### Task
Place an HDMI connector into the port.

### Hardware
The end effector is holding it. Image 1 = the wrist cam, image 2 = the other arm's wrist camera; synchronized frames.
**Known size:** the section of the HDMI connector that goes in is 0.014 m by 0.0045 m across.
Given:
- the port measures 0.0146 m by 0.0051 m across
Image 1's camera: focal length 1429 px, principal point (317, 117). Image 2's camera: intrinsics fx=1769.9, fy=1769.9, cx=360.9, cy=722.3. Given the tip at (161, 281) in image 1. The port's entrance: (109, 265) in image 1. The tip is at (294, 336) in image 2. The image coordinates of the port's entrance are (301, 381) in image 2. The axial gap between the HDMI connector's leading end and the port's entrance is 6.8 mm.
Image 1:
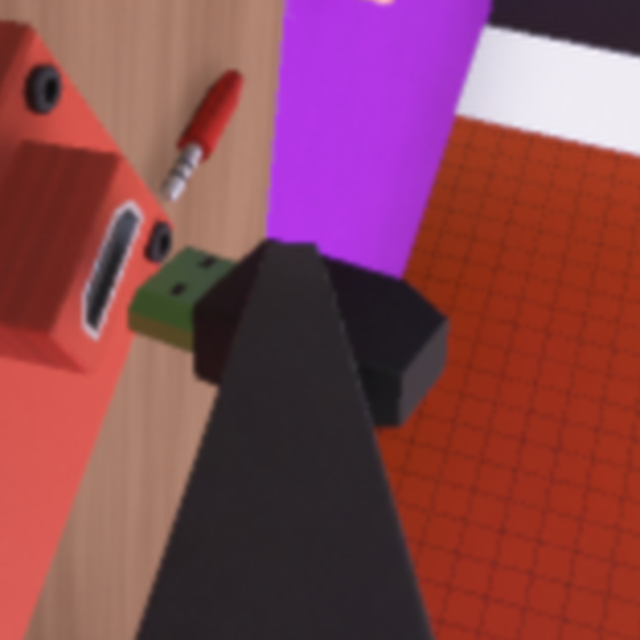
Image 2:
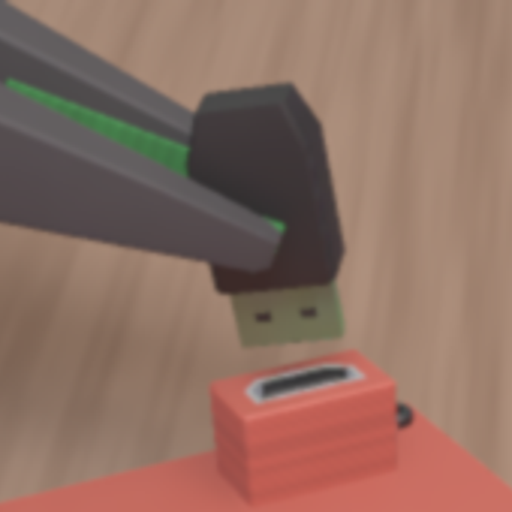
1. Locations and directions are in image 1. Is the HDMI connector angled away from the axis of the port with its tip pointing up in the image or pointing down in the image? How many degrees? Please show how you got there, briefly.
Tip at (161, 281)
30 mm back along its center line: (402, 364)
If it were straight, that would be at (415, 327)
The difference has a component of 38.0 px down in the image
At about 9.64 px/mm, that's 38.0 / 9.64 = 3.9 mm
Its rear end leans asin(3.9 / 30) = 7° that way, so its tip points up in the image
=> 7° up
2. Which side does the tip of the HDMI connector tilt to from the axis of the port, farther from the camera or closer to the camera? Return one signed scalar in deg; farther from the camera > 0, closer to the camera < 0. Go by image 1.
3
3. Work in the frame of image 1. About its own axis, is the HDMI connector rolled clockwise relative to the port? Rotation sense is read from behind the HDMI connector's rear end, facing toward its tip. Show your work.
Across its tip, its midline runs from (161, 264) to (162, 298)
Matched to the port, that would run from (154, 273) to (168, 289)
So it's rolled about 34° clockwise
=> Yes
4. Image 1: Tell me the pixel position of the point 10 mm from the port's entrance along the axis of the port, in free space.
(188, 279)
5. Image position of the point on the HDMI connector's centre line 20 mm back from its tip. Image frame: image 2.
(264, 194)
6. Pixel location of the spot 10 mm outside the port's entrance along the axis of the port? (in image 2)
(297, 312)
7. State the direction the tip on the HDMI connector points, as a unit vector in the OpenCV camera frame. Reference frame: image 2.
[0.17, 0.77, 0.62]
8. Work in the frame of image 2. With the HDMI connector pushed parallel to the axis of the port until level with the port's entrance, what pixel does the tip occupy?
(298, 383)
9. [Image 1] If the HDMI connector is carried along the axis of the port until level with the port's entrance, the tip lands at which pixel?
(108, 272)
